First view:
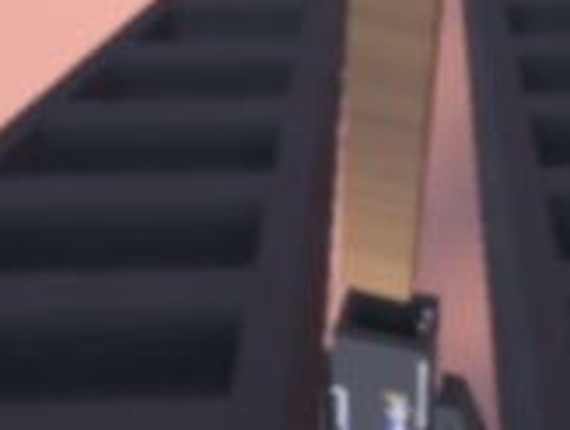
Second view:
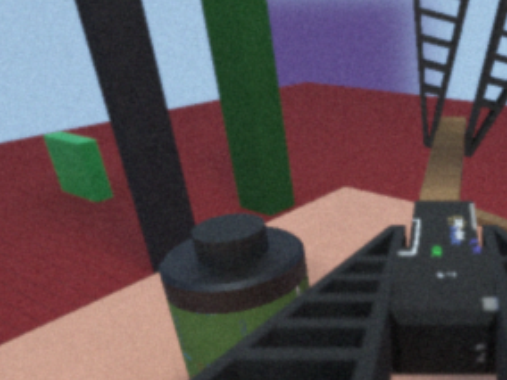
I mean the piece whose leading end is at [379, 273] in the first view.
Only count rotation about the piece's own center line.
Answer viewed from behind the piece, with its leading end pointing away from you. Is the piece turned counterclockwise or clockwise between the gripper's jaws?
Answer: clockwise
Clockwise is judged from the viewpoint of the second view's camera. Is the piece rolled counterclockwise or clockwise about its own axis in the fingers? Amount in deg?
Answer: counterclockwise, 15°
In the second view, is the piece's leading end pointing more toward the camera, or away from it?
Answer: toward
